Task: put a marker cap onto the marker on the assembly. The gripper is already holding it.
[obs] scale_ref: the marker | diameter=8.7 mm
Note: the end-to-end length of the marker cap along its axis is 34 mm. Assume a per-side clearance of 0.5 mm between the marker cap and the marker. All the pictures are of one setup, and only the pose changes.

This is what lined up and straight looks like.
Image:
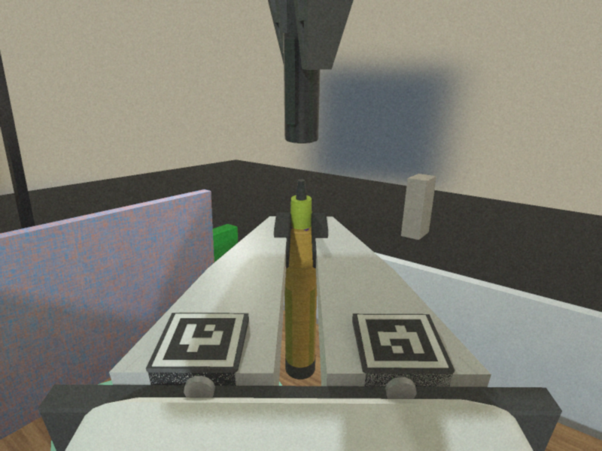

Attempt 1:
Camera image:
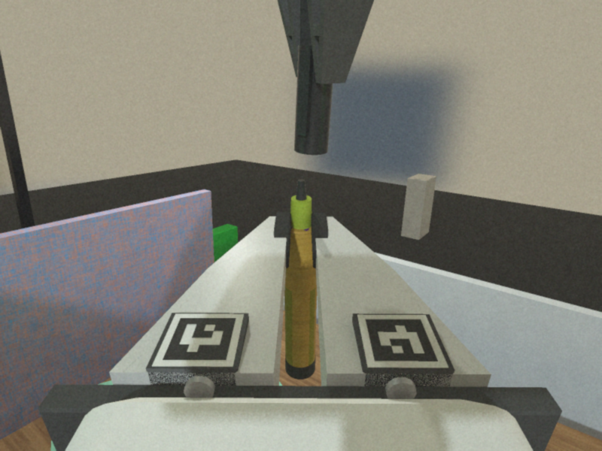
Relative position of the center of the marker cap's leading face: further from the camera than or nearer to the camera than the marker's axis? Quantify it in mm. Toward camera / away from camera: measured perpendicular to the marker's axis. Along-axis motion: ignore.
Nearer, 1.8 mm

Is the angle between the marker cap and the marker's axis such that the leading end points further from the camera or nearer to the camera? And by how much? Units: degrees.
Nearer, 2.7°

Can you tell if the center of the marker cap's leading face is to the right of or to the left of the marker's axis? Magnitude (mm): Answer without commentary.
Right, 3.4 mm
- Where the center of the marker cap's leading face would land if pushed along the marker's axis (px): (310, 181)
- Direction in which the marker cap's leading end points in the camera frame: [-0.05, 0.92, 0.40]
